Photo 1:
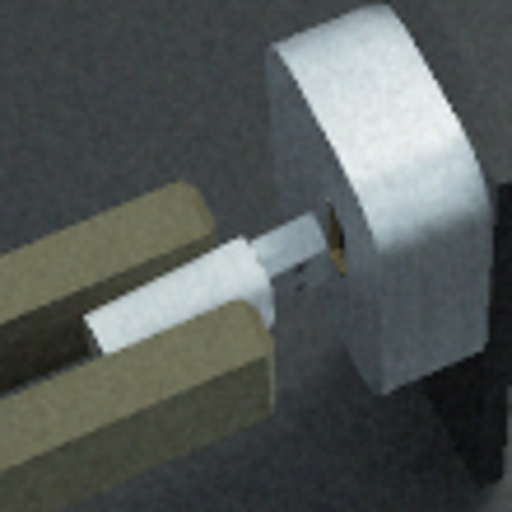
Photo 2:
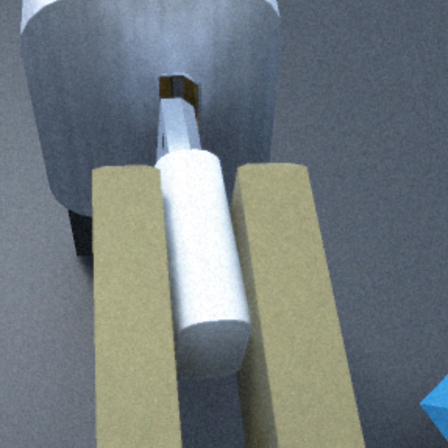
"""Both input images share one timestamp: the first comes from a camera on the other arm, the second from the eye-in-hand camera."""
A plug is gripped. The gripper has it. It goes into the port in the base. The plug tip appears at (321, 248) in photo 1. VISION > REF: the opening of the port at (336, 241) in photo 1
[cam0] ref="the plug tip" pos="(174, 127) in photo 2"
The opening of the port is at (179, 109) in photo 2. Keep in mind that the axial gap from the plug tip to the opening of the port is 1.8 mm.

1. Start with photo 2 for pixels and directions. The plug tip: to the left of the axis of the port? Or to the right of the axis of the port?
left

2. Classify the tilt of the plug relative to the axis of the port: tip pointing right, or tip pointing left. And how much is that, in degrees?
left, 3.4°

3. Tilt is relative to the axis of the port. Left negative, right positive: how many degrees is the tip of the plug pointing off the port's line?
-3.4°

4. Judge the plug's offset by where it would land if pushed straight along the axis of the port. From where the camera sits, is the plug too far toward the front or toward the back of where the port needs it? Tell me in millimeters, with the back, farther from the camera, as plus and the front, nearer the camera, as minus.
+2 mm

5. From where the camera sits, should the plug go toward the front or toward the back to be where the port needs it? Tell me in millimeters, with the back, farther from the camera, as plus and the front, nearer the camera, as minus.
-2 mm

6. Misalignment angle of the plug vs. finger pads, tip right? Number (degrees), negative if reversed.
-3.5

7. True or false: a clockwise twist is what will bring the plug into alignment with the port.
False

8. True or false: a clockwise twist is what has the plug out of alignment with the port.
True
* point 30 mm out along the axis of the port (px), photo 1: (118, 336)
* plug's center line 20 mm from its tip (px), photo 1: (181, 320)
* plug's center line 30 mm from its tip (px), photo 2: (209, 340)
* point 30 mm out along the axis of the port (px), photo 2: (199, 317)
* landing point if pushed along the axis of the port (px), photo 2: (173, 117)
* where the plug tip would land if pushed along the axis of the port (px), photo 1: (334, 243)

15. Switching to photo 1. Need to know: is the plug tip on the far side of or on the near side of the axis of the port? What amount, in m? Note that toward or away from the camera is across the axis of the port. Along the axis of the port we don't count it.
far side, 0.002 m

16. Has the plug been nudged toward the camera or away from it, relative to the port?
Away from it
